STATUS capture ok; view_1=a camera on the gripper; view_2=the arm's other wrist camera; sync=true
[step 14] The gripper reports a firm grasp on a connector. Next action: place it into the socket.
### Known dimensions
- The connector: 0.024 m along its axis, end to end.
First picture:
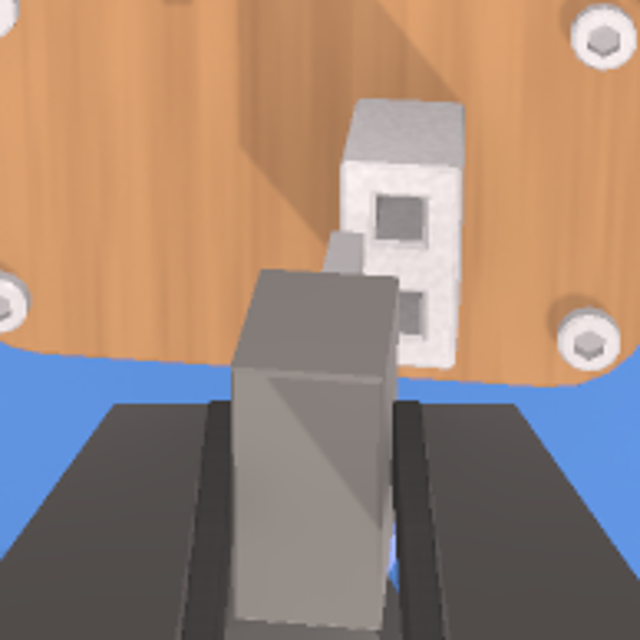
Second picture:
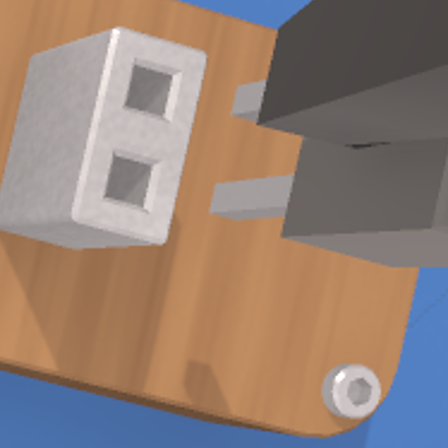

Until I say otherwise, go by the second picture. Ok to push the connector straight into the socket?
Not yet. Shift the connector 2.7 mm toward the top of the picture and 2.3 mm to the near side. Then slide it straight in.
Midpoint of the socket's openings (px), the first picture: (397, 268)
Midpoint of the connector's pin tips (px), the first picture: (347, 297)
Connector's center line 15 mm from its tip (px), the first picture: (323, 417)
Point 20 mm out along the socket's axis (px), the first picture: (375, 420)
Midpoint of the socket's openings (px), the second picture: (142, 135)
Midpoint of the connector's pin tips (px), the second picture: (236, 153)
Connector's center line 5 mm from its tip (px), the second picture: (285, 145)
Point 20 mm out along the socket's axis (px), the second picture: (336, 98)
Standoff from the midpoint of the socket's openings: 7.5 mm
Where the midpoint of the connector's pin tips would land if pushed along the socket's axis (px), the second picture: (171, 162)
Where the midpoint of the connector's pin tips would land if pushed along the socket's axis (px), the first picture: (357, 247)
